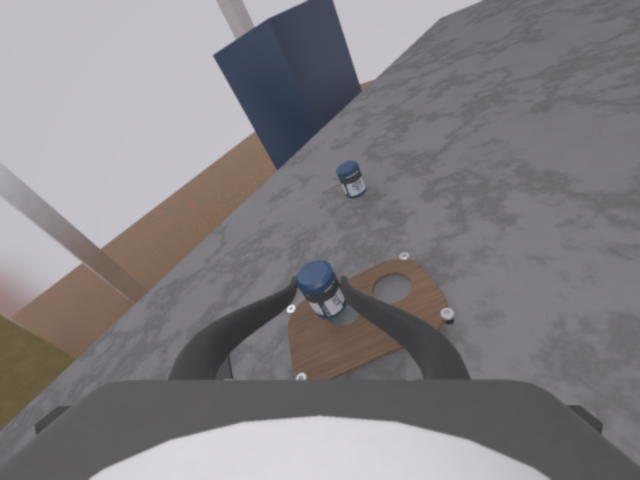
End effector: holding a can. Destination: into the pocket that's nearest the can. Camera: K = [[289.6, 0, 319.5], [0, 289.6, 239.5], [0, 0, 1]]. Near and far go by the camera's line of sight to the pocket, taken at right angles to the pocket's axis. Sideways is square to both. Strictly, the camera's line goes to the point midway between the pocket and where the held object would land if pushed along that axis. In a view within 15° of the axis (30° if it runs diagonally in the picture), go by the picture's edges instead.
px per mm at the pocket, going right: 1.6
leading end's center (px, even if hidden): (331, 305)

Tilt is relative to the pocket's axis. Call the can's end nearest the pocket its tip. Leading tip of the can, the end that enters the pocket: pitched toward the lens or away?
Away

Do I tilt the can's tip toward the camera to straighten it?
Yes.

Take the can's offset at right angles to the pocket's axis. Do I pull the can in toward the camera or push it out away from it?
Pull it in toward the camera, 5 mm.
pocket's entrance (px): (344, 309)
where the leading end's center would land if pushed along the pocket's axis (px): (333, 309)

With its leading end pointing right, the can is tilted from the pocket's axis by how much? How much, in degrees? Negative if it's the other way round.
-1
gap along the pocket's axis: 4 mm
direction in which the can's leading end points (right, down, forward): [0.36, 0.71, 0.60]
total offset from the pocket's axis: 8 mm
